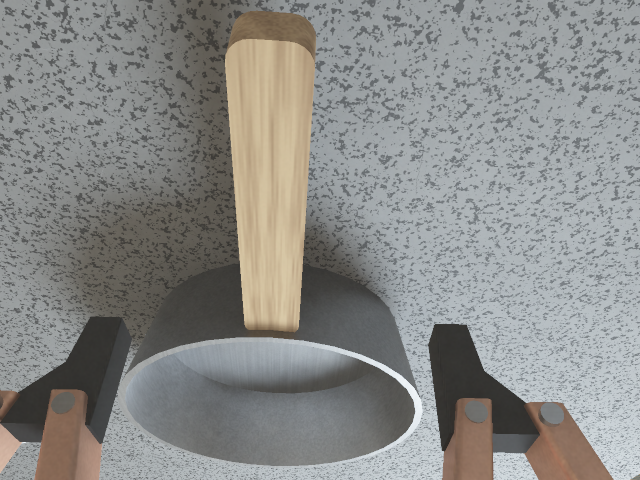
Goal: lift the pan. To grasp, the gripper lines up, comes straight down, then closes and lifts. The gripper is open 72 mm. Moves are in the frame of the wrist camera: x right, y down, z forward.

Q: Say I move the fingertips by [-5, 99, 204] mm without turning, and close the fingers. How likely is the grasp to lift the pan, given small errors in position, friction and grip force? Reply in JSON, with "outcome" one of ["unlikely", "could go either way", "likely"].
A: {"outcome": "unlikely"}
